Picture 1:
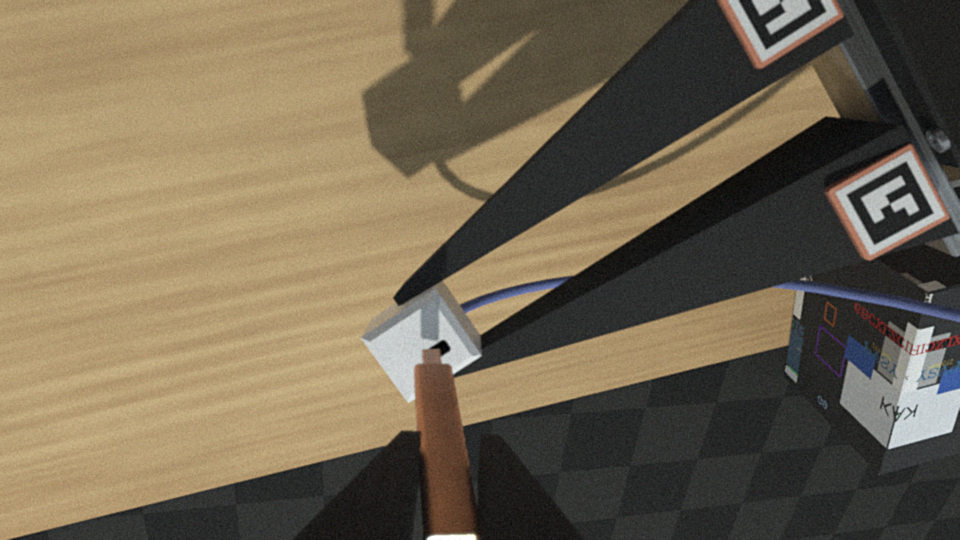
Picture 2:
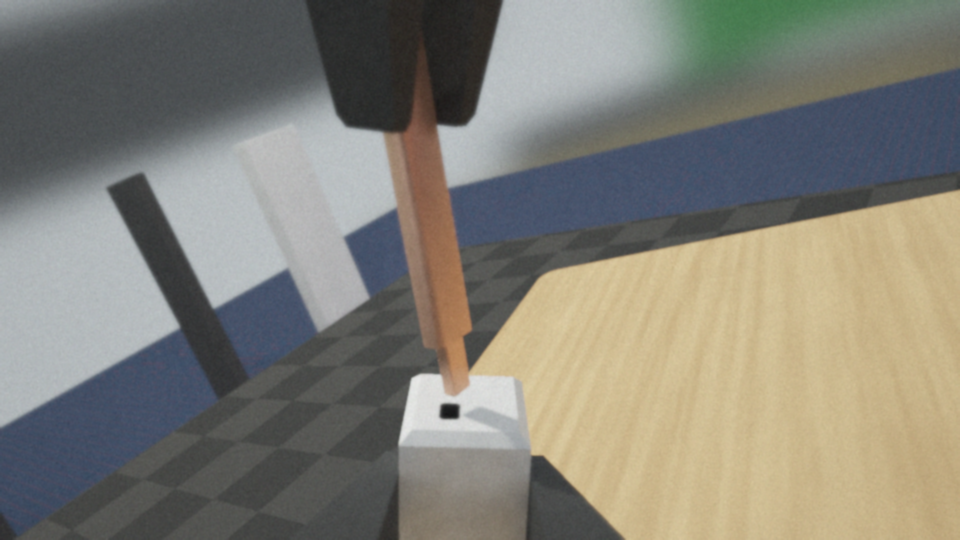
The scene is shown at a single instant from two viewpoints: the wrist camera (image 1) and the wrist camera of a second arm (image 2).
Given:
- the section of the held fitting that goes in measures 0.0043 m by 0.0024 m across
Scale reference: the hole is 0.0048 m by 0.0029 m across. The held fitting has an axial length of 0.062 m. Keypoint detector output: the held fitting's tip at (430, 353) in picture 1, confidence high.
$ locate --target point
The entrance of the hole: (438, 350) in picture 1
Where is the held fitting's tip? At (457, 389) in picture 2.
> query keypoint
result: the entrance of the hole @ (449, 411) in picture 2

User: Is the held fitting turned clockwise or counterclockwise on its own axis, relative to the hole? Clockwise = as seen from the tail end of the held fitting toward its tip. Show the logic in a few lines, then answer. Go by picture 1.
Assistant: Across its tip, its midline runs from (421, 353) to (440, 353)
Matched to the hole, that would run from (423, 358) to (438, 348)
So it's rolled about 37° clockwise
So: Clockwise
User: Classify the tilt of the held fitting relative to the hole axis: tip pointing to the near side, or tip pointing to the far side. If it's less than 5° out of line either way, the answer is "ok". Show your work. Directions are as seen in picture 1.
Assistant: Tip at (430, 353)
50 mm back along its center line: (447, 493)
If it were straight, that would be at (413, 451)
The difference has a component of 39.4 px to the far side
At about 5.95 px/mm, that's 39.4 / 5.95 = 6.6 mm
Its tail end leans asin(6.6 / 50) = 8° that way, so its tip points to the near side
So: Near side
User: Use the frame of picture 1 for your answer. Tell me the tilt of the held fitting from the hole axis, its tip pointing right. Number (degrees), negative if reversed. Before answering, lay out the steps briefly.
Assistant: Tip at (430, 353)
50 mm back along its center line: (447, 493)
If it were straight, that would be at (413, 451)
The difference has a component of 40.2 px right
At about 6.4 px/mm, that's 40.2 / 6.4 = 6.3 mm
Its tail end leans asin(6.3 / 50) = 7° that way, so its tip points left
So: -7
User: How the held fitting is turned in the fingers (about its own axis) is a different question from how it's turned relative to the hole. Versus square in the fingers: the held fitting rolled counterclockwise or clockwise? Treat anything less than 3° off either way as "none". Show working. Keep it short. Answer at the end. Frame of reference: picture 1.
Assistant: Across its tip, its midline runs from (421, 353) to (440, 353)
Square in the fingers, that would run from (421, 353) to (440, 353)
So it's rolled about 0°
So: none
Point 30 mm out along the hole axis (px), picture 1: (432, 397)
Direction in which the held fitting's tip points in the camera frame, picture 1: [-0.12, -0.33, 0.94]
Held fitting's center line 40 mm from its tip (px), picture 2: (411, 135)
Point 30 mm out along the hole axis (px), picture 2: (453, 225)
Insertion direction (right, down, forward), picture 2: [-0.03, 0.95, 0.31]
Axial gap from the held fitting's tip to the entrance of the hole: 3.1 mm
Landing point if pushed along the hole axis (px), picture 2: (457, 407)
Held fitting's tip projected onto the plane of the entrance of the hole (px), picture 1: (431, 349)
